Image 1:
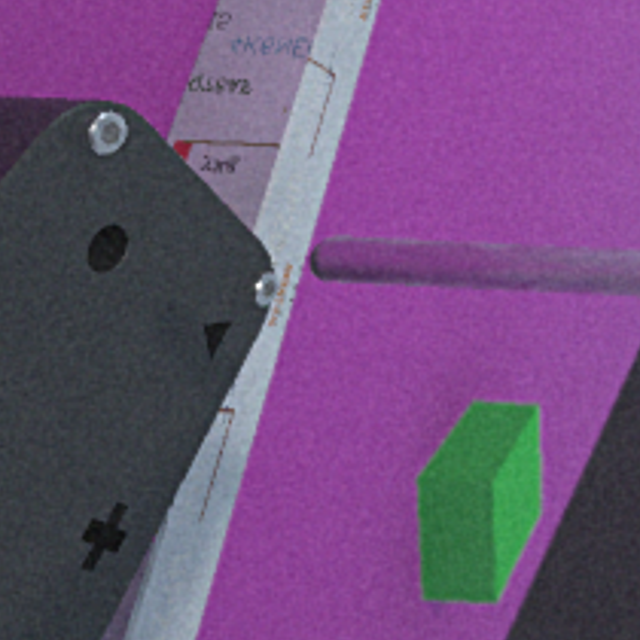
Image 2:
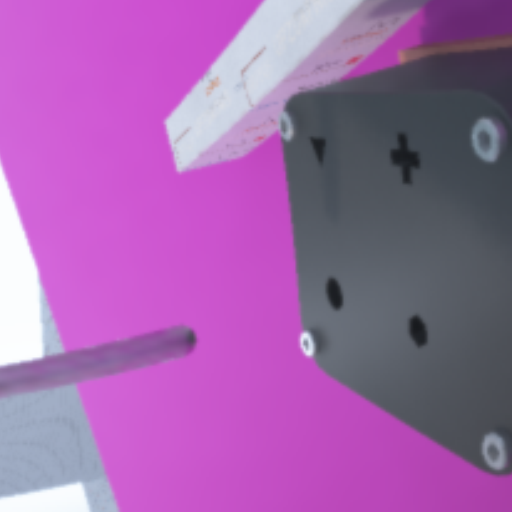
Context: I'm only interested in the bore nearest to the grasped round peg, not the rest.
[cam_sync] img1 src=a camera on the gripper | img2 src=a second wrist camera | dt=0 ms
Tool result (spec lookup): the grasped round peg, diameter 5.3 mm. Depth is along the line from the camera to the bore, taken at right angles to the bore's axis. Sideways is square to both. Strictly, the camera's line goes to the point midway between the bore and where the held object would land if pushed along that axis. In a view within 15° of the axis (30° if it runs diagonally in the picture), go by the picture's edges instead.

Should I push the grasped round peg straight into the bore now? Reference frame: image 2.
Yes. It's lined up and straight, so guide it straight in.
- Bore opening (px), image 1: x=109, y=248
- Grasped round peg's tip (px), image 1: x=313, y=258
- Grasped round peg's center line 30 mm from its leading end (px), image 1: x=562, y=269
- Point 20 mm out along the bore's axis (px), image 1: x=273, y=256
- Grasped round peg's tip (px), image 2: x=195, y=336
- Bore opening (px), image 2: x=334, y=293
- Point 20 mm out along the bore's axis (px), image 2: x=224, y=329
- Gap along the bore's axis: 25 mm
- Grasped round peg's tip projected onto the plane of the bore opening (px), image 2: x=334, y=293
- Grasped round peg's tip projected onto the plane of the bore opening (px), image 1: x=109, y=248
